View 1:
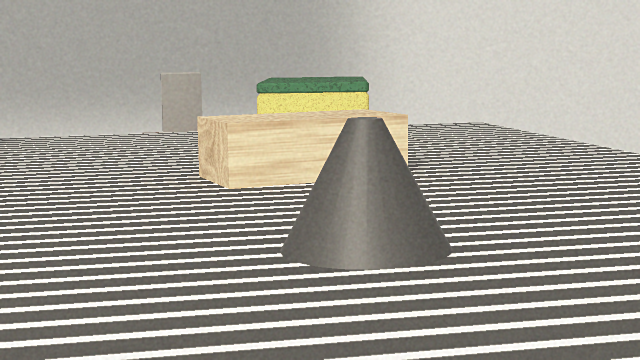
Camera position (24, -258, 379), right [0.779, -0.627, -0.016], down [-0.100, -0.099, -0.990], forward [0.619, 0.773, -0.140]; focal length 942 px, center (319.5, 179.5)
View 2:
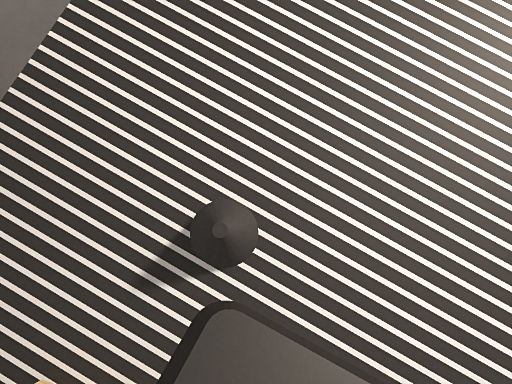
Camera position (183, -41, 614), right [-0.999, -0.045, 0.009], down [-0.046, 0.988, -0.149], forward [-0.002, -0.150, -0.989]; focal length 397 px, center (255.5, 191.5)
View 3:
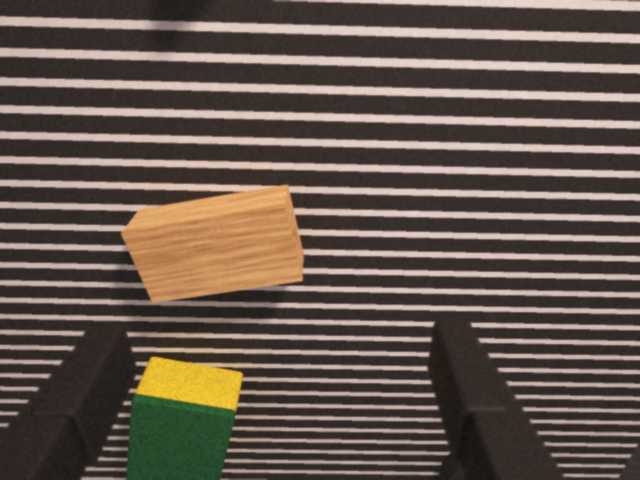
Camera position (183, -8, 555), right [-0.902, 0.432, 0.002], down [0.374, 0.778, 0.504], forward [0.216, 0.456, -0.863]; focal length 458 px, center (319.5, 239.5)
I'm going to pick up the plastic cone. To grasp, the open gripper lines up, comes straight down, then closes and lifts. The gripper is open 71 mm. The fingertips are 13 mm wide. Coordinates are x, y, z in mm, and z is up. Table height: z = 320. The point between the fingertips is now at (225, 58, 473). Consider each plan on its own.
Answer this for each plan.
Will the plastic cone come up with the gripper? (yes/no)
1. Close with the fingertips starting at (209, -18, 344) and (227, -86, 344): no
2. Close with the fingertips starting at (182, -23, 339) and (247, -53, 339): no
